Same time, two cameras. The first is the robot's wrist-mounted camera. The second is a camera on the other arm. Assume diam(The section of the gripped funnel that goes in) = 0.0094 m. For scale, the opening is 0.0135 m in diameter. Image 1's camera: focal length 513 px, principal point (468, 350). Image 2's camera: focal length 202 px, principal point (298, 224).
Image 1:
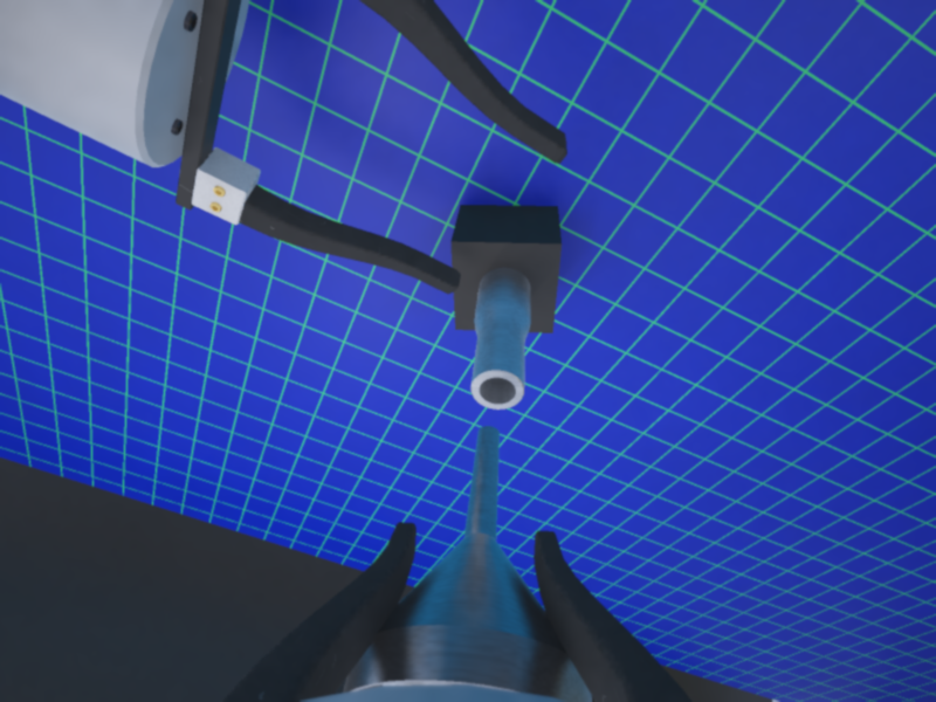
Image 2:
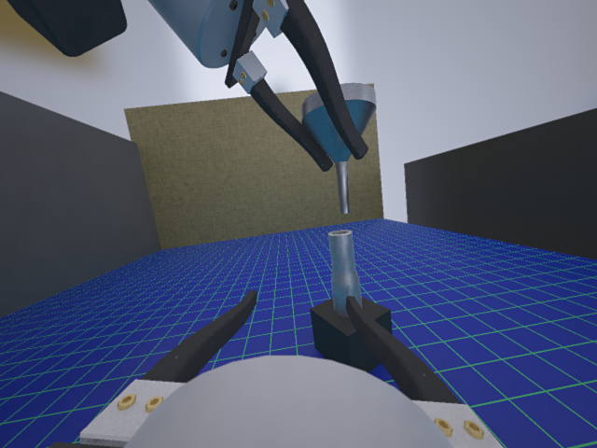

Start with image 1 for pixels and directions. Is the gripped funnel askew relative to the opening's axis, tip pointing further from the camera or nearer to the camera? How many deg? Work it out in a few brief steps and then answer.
If it were straight, the gripped funnel would be seen about 48° from end-on
It's seen about 50° from end-on
Its back end leans 50 - 48 = 2° further from the camera, so its tip points nearer to the camera
Final answer: Nearer, 2 degrees
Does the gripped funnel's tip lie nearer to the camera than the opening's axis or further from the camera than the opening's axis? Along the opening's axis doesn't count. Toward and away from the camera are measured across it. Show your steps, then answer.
Image 1: tip at (488, 433), opening at (497, 391)
Image 2: tip at (345, 213), opening at (339, 232)
Let g be the gap along the axis, d the offset away from image 1's camera, and s the offset to the right in image 1
s ≈ -1.9 mm
In image 1 it looks 14.8 mm out along the axis: 0.69 g + 0.72 d + 0.01 s = 14.8
In image 2 it looks 15.4 mm out along the axis: 0.98 g + 0.12 d + 0.15 s = 15.4
Solving: g = 15.3 mm, d = 5.9 mm
Final answer: Further
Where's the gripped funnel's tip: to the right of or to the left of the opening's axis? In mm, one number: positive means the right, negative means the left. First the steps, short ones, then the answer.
Tip at (488, 433), opening at (497, 391)
Gap along the axis ≈ 15.3 mm
Pushed straight in, it lands at (491, 402)
Its miss has a component of 5.2 px to the left
Scale that way ≈ 2.72 px/mm
Offset = 5.2 / 2.72 = 1.9 mm
Final answer: -1.9
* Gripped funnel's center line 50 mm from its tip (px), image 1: (477, 573)
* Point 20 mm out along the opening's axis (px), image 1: (494, 432)
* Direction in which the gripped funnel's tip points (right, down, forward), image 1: [0.09, -0.65, 0.75]
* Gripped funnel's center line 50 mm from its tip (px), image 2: (340, 150)
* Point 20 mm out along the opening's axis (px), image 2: (337, 208)
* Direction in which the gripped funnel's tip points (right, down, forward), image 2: [0.11, 0.99, 0.12]
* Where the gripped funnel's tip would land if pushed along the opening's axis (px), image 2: (346, 231)
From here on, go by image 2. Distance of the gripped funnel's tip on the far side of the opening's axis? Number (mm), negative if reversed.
2.3
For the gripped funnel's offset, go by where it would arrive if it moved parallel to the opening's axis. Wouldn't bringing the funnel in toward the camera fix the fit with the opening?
Yes
